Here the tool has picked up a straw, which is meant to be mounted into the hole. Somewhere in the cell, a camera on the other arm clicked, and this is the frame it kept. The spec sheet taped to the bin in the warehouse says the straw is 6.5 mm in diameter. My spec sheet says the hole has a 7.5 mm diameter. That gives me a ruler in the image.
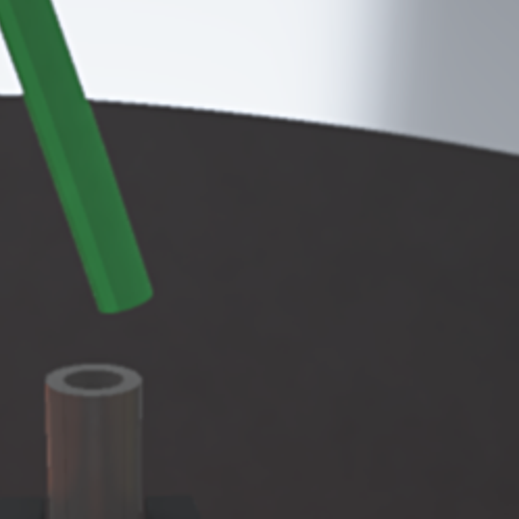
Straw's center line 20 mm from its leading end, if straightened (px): (125, 130)
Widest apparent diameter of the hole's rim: 61 px
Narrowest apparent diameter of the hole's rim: 20 px
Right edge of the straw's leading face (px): (152, 292)
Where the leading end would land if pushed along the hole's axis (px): (125, 384)
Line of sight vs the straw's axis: 74°
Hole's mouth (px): (93, 379)

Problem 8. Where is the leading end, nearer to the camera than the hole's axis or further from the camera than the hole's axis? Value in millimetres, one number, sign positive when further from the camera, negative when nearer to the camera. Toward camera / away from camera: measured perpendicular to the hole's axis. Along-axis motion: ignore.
-1.8

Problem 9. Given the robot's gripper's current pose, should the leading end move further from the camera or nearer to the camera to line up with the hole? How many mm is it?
1.8 mm further

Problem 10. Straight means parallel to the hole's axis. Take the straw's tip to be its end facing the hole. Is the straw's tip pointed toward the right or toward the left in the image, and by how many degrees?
Toward the right, 18°

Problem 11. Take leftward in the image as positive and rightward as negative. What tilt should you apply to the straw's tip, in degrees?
18°

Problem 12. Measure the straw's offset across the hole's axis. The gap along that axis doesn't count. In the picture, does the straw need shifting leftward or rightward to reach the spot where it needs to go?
It needs shifting leftward.

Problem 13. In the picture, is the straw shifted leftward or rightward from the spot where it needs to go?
It's shifted rightward.
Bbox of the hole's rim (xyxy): [63, 369, 124, 389]
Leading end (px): (125, 301)

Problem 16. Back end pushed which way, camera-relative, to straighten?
Away from the camera.

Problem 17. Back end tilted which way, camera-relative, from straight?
Toward the camera.
